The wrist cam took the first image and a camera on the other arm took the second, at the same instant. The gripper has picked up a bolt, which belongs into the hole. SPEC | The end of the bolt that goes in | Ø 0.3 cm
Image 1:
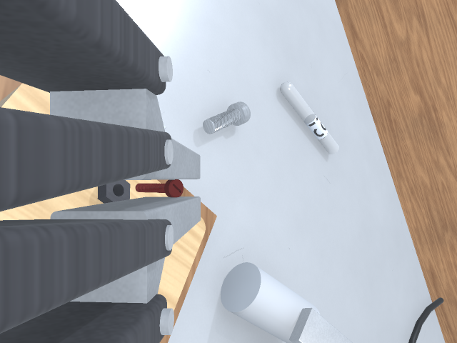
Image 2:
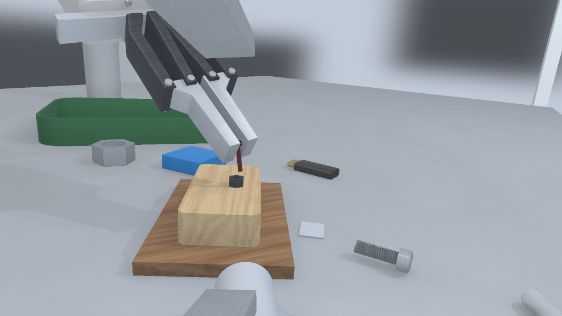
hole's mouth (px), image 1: (118,190)
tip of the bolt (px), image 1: (138,187)
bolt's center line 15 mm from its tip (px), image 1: (167,188)
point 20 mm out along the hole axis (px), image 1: (155,180)
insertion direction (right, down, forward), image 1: [-0.73, 0.18, 0.67]
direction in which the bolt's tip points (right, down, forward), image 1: [-0.73, 0.02, 0.68]
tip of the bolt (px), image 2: (240,170)
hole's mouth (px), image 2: (236,177)
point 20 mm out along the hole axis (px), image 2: (237,147)
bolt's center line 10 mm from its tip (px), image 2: (238,156)
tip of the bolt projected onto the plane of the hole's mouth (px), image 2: (240,179)
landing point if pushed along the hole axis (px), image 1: (129,190)

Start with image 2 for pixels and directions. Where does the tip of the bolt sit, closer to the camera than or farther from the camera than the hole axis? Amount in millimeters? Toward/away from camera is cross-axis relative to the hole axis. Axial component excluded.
closer, 3.5 mm

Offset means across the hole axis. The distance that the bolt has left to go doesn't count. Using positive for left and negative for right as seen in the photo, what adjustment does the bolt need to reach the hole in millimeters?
+2.3 mm

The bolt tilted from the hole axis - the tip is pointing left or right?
right

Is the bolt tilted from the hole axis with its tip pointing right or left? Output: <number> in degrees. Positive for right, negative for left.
7.9
